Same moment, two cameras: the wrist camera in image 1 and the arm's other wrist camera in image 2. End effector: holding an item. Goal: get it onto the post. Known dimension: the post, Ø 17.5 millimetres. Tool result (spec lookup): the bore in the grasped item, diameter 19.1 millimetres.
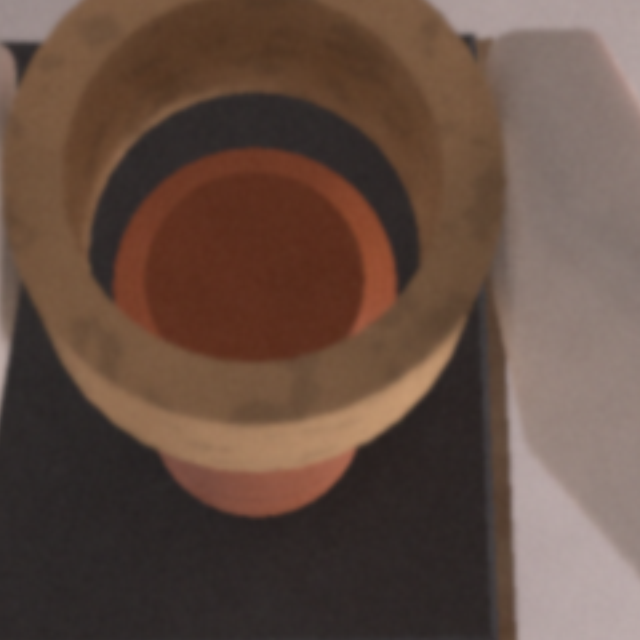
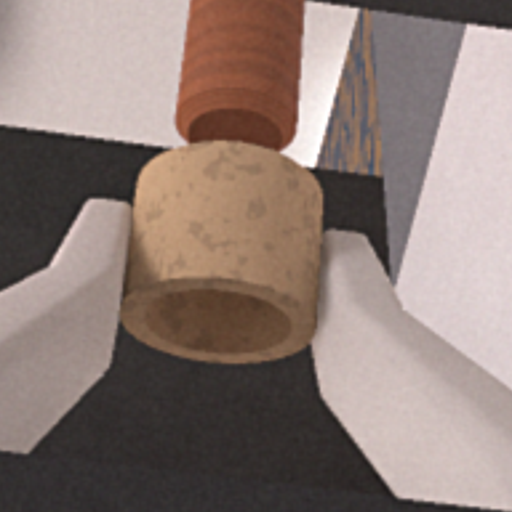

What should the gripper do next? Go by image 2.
It's lined up and straight, so slide it straight on.
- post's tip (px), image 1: (254,279)
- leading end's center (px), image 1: (254,252)
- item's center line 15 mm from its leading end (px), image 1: (253,194)
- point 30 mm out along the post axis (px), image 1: (252,162)
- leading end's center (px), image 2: (229,194)
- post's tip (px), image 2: (234,137)
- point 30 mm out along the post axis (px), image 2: (216,328)
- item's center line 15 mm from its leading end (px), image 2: (220,291)
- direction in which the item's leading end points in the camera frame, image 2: [0.09, -0.88, 0.46]
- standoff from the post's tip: 9.8 mm
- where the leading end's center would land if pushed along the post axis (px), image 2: (235,135)
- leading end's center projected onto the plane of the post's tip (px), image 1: (254,285)
